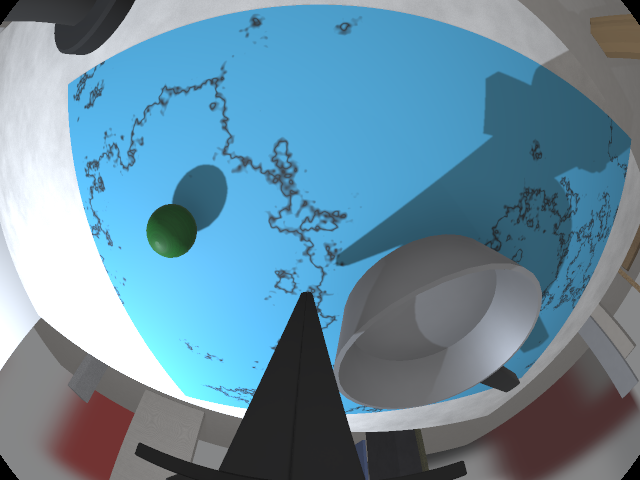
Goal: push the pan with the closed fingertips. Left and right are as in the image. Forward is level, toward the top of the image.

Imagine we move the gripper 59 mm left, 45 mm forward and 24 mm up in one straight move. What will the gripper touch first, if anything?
Nothing

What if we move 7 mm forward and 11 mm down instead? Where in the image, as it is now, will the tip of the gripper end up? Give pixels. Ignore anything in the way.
(307, 275)
